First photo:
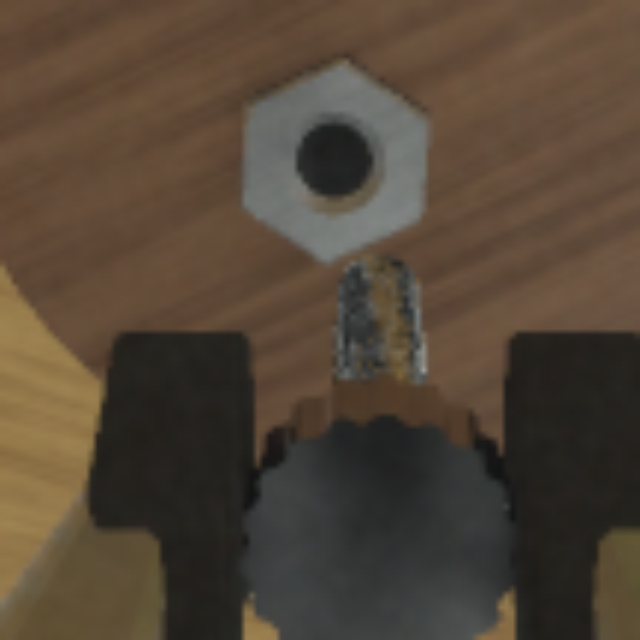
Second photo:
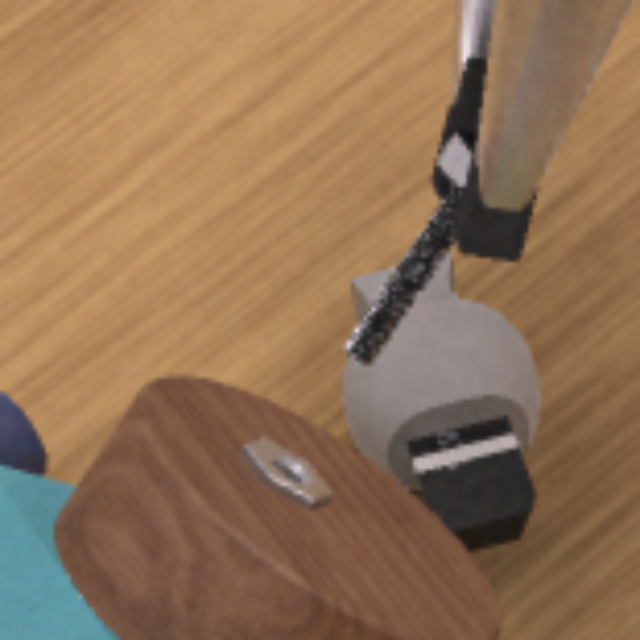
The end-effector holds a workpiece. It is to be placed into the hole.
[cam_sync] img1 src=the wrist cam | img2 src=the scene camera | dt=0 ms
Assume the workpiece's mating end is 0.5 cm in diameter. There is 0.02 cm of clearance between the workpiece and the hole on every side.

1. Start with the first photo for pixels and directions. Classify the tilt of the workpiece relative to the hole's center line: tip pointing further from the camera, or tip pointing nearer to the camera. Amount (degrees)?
0.0°

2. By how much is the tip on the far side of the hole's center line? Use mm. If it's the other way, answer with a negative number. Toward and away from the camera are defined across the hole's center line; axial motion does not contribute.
2.4

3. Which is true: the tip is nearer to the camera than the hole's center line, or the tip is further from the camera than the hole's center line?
further
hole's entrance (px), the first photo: [333, 163]
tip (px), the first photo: [378, 292]
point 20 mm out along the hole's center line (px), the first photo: [326, 250]
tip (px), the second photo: [356, 356]
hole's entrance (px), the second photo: [290, 468]
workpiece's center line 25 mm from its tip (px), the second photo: [457, 209]
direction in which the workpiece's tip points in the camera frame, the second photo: [-0.55, 0.77, 0.33]
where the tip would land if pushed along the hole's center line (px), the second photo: [278, 470]
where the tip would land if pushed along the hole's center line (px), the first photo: [378, 199]
